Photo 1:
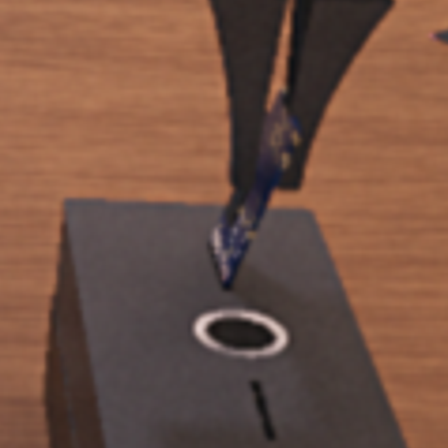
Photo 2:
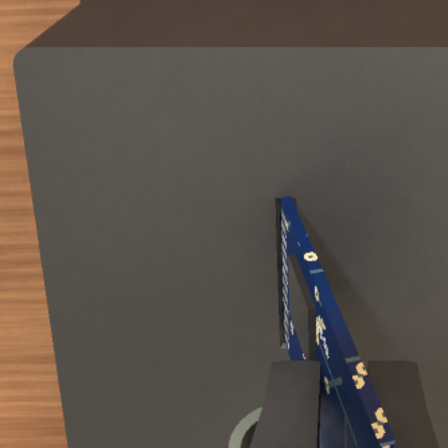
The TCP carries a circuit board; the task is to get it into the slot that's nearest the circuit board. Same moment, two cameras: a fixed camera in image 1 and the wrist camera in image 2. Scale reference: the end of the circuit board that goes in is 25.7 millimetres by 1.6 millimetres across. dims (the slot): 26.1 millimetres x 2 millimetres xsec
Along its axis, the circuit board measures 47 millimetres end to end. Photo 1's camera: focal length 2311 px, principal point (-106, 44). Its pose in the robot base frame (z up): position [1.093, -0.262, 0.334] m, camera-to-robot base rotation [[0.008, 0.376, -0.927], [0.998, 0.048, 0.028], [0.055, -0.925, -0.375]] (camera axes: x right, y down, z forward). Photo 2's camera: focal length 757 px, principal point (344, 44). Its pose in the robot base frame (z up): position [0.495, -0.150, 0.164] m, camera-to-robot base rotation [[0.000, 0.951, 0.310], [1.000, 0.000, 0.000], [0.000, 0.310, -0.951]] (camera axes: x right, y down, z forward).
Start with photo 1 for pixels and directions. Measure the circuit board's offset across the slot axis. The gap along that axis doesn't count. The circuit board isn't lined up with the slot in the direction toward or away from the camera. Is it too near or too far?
Too far

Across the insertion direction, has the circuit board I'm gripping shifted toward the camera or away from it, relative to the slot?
It has shifted away from the camera.

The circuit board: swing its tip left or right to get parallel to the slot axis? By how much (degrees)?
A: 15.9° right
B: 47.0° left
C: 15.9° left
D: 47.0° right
A
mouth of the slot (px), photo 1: (220, 266)
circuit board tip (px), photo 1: (220, 262)
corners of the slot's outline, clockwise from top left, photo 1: (210, 243), (217, 243), (231, 290), (223, 290)
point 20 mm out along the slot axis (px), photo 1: (229, 197)
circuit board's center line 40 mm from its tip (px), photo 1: (280, 130)
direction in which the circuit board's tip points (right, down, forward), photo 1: [-0.33, 0.87, 0.37]
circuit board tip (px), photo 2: (287, 269)
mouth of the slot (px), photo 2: (287, 275)
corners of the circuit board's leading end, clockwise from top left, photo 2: (280, 197), (290, 195), (294, 337), (284, 339)
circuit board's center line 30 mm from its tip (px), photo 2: (340, 417)
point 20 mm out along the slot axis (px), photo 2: (276, 367)
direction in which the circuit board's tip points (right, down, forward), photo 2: [-0.28, -0.31, 0.91]
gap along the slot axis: 0.5 mm
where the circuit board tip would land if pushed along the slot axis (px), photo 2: (287, 267)
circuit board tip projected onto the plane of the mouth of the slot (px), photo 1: (219, 264)
